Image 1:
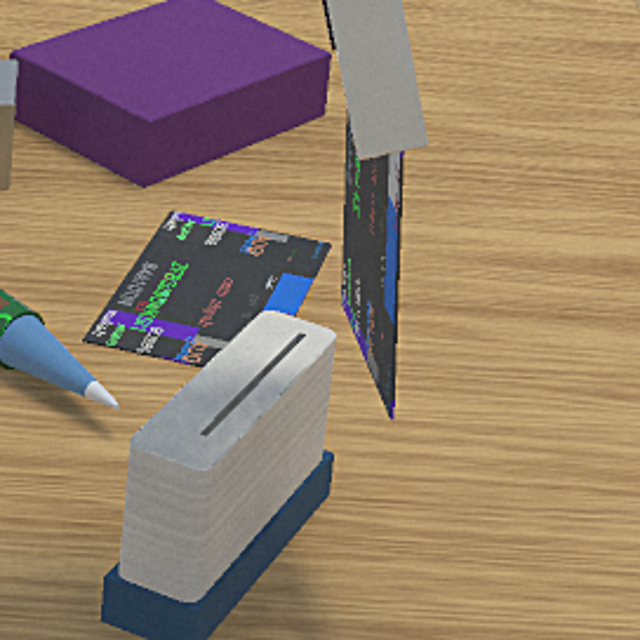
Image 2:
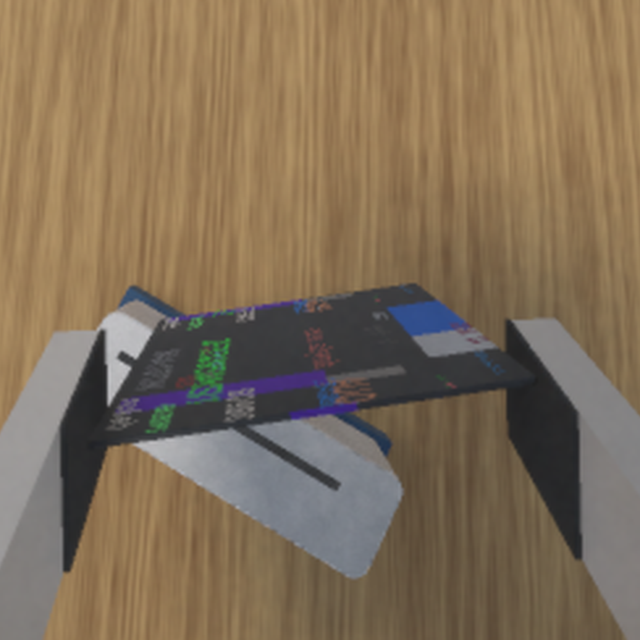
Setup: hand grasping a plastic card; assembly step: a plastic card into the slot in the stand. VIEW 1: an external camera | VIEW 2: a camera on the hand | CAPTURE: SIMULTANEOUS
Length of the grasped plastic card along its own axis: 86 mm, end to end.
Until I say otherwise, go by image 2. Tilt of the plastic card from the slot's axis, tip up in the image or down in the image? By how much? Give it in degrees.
up, 4°

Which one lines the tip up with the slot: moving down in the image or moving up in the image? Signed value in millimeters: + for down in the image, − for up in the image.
25.0

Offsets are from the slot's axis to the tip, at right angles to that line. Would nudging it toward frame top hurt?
Yes

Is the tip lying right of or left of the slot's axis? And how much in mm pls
right, 13.1 mm

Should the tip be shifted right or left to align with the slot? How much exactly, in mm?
left, 13.1 mm

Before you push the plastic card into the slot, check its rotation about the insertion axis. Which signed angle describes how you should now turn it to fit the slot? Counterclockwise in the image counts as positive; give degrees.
-37°

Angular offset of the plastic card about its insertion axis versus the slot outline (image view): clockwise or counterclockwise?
counterclockwise

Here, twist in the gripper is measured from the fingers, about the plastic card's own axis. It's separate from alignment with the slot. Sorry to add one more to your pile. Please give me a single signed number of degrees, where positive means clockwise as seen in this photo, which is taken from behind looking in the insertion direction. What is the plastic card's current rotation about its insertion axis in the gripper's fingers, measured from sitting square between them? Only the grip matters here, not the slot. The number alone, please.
-6

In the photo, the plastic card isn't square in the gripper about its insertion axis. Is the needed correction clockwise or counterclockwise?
Clockwise

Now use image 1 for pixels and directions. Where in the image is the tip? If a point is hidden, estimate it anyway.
[366, 359]

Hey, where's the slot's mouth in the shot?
[254, 382]

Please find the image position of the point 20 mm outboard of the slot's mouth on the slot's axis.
[262, 310]

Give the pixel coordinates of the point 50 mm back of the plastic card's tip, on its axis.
[372, 171]

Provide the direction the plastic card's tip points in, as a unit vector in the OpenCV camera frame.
[-0.03, 0.95, 0.30]

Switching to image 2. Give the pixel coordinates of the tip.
[288, 303]

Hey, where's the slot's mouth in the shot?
[226, 419]

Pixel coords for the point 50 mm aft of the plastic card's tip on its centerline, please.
[299, 351]

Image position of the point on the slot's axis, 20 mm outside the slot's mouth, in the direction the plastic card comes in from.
[224, 439]

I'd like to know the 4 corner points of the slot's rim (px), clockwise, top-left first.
[122, 350], [339, 482], [335, 491], [117, 359]

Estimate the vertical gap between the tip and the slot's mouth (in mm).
15.8 mm

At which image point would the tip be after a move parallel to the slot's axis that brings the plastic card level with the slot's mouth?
[285, 298]

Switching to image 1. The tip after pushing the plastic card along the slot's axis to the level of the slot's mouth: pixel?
[359, 416]
